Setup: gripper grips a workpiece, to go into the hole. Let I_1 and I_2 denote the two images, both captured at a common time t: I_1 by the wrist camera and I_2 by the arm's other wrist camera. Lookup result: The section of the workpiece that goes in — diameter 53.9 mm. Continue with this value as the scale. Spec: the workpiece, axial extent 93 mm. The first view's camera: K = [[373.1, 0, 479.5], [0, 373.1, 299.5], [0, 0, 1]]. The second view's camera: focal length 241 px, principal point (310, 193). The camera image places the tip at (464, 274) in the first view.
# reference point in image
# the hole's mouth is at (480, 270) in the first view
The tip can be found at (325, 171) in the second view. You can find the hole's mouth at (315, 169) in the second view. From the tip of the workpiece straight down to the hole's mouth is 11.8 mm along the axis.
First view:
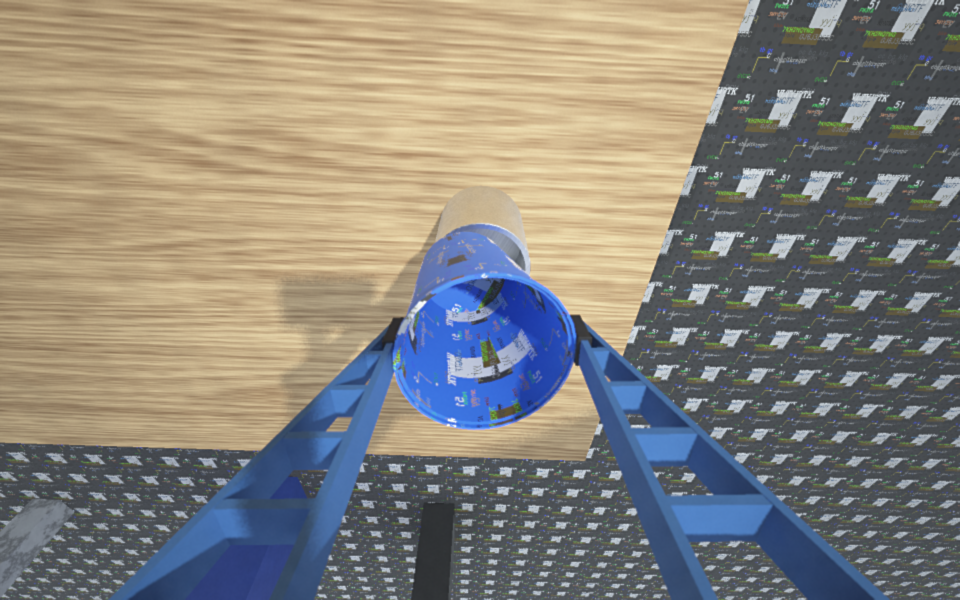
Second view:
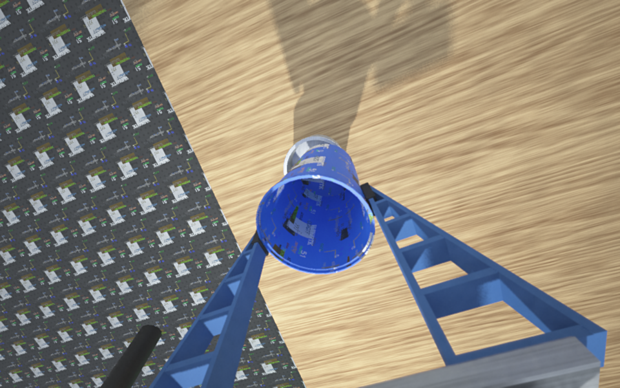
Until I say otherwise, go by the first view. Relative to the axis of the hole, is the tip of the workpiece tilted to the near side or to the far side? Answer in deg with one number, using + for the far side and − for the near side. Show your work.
Tip at (464, 274)
50 mm back along its center line: (474, 310)
If it were straight, that would be at (460, 325)
The difference has a component of 14.3 px to the near side
At about 1.56 px/mm, that's 14.3 / 1.56 = 9.2 mm
Its tail end leans asin(9.2 / 50) = 11° that way, so its tip points to the far side
So: +11
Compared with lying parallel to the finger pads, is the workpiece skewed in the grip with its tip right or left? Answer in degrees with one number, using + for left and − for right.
+8
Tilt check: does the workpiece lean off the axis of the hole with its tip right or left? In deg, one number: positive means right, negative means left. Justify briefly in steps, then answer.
Tip at (464, 274)
50 mm back along its center line: (474, 310)
If it were straight, that would be at (460, 325)
The difference has a component of 13.4 px right
At about 1.99 px/mm, that's 13.4 / 1.99 = 6.7 mm
Its tail end leans asin(6.7 / 50) = 8° that way, so its tip points left
So: -8
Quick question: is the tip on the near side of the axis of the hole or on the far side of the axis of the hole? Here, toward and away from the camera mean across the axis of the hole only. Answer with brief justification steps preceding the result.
Tip at (464, 274), hole at (480, 270)
Gap along the axis ≈ 11.8 mm
Pushed straight in, it lands at (465, 264)
Its miss has a component of 4.4 px to the near side
Scale that way ≈ 1.34 px/mm
Offset = 4.4 / 1.34 = 3.3 mm
So: Near side
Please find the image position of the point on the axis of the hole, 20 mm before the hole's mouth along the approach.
(480, 287)
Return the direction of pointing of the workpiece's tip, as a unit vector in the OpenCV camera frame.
[-0.13, -0.42, 0.90]
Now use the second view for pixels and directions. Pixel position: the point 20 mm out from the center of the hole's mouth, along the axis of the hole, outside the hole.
(314, 173)
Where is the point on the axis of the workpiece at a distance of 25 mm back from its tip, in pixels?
(323, 183)
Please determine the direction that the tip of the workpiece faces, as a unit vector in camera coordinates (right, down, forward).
[0.14, -0.46, 0.88]
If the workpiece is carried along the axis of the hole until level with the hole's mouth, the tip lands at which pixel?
(326, 169)
